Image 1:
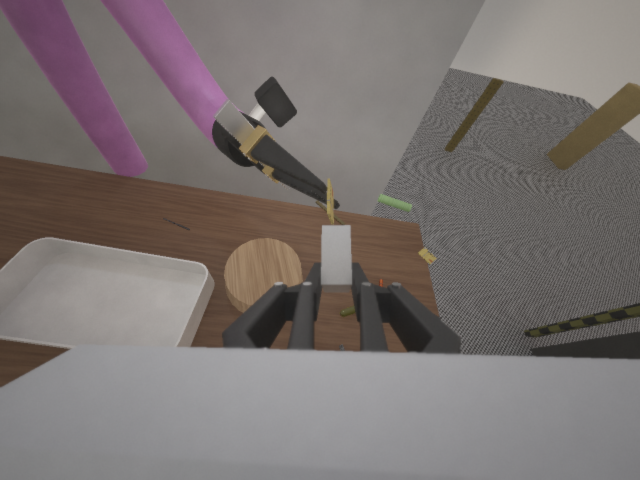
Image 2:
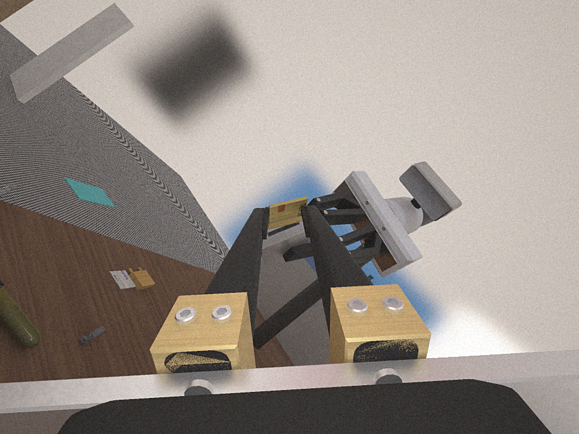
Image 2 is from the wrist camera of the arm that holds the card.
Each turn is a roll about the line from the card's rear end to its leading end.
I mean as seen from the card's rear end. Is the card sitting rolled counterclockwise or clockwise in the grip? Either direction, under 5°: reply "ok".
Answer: Counterclockwise

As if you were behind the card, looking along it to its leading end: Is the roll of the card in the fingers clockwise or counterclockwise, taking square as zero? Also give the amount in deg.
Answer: Counterclockwise, 15°

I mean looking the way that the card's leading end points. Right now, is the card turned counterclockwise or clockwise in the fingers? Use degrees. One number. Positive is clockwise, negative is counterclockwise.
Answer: -15
